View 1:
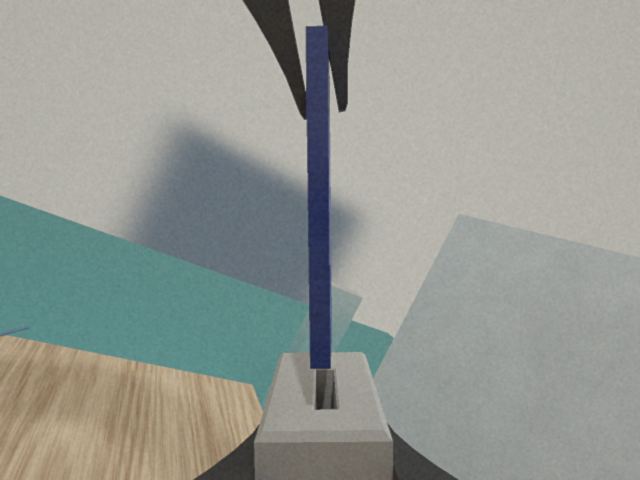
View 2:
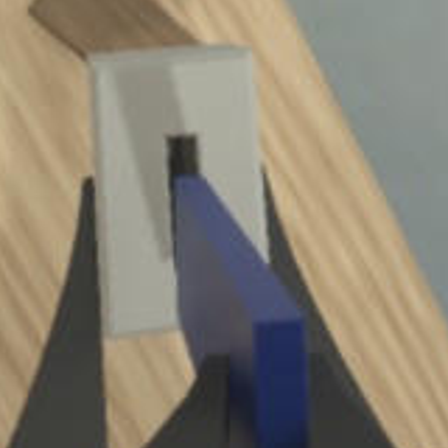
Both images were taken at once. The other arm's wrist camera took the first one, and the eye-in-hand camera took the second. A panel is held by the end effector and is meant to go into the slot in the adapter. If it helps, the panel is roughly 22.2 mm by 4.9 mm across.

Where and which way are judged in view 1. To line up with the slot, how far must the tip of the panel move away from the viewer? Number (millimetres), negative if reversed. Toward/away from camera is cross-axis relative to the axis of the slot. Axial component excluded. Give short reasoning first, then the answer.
View 1: tip at [322, 351], slot at [325, 385]
View 2: tip at [190, 245], slot at [185, 202]
Let g be the gap along the axis, d the offset away from view 1's camera, and s the offset to the right in view 1
s ≈ -0.7 mm
In view 1 it looks 8.5 mm out along the axis: 0.89 g + 0.45 d = 8.5
In view 2 it looks 6.3 mm out along the axis: 0.21 g - 0.89 d + 0.41 s = 6.3
Solving: g = 11.9 mm, d = -4.6 mm
So: 4.6

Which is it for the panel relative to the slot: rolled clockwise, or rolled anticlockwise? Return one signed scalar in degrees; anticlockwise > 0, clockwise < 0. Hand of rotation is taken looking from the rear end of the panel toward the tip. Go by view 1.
-3
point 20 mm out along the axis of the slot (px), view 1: [324, 316]
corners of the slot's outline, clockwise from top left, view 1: [315, 368], [333, 368], [337, 408], [314, 408]
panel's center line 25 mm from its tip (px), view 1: [321, 257]
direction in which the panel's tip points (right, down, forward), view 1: [0.01, 1.00, 0.07]
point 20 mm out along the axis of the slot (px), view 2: [198, 226]
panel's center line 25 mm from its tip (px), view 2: [209, 287]
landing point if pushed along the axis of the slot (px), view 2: [183, 229]
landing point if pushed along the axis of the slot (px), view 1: [322, 394]

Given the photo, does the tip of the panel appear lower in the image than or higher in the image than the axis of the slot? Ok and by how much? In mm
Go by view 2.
4.7 mm lower
